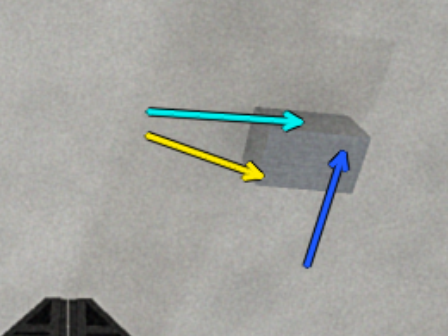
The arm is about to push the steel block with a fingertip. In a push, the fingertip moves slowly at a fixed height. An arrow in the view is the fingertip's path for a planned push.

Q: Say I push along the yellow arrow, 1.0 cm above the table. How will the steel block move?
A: It slides, and turns counterclockwise by about 20° (seen from above).

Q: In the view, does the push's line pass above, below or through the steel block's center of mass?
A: Below it

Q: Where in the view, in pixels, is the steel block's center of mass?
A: [302, 149]

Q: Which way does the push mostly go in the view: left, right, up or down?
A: right

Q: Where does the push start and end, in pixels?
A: From [148, 135] to [260, 175]
